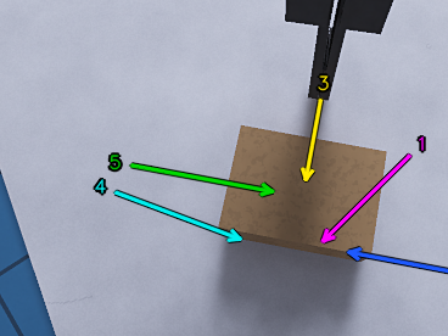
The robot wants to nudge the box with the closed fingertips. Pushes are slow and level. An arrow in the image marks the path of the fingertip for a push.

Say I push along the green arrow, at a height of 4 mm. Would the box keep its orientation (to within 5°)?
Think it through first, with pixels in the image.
The push goes from [132, 165] to [272, 191].
In the image, it goes mostly right.
The center of mass is at [302, 195].
The push's line passes through the center of mass.
Pushing right, through the center of mass, slides it with almost no turn.
Answer: Yes
